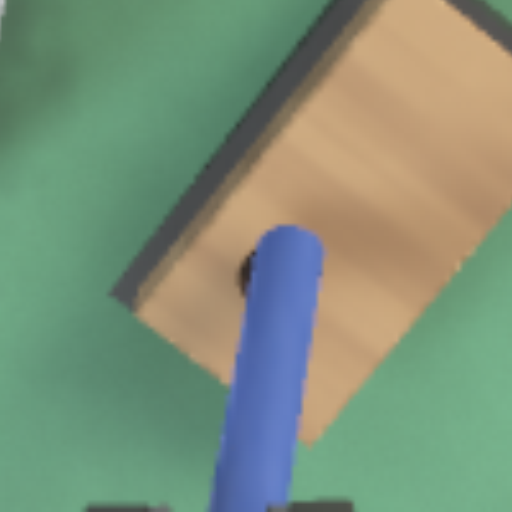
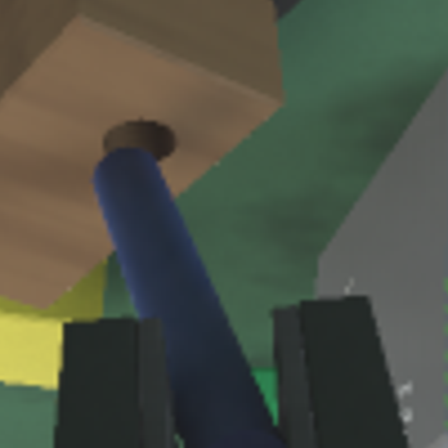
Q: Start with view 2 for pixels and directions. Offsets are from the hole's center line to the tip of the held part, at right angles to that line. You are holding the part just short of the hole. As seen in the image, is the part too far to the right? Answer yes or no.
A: No
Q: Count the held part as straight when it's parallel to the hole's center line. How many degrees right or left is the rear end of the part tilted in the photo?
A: 7° right.
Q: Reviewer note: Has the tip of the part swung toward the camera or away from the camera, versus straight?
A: The tip has swung 33° away from the camera.
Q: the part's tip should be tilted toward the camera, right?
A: yes
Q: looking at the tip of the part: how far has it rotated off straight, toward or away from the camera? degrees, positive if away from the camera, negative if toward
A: +33°
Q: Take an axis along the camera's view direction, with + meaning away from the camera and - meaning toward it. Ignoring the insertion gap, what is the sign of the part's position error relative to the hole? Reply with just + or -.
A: +
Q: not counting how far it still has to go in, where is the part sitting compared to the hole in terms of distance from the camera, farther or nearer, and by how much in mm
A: farther, 3.4 mm
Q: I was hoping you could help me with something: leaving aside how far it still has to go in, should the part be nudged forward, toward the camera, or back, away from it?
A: forward
